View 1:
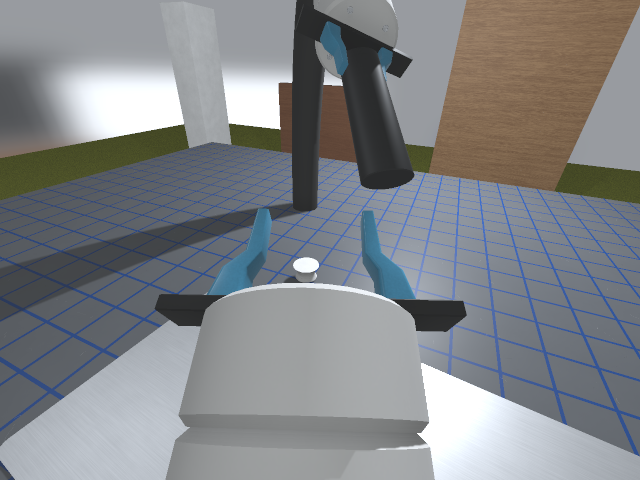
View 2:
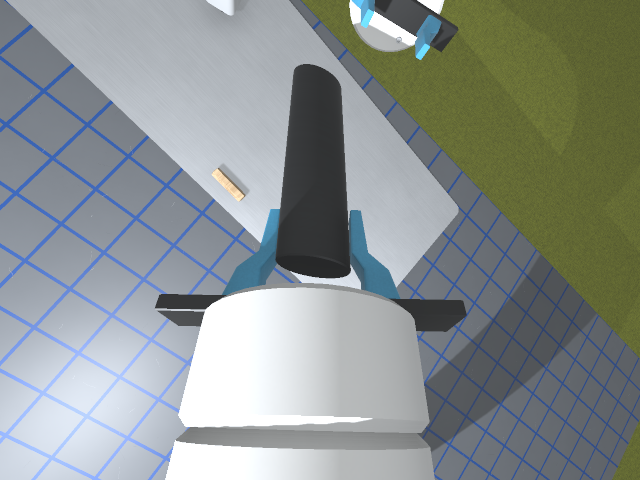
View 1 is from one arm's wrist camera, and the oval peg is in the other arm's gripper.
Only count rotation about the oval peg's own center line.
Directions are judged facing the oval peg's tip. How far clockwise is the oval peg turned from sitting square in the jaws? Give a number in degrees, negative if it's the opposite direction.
-29
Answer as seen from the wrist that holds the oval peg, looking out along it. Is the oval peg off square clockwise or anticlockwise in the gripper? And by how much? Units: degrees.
29° clockwise
